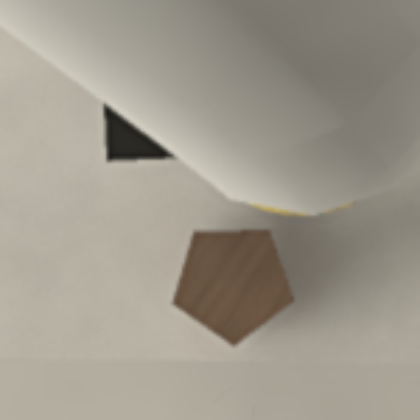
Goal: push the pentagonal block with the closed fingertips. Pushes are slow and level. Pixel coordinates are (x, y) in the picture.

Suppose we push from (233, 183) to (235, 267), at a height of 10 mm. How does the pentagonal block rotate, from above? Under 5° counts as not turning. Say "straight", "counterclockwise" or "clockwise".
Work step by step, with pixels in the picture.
In the picture, it goes mostly down.
The center of mass is at (234, 282).
The push's line passes through the center of mass.
Pushing down, through the center of mass, slides it with almost no turn.
Answer: straight
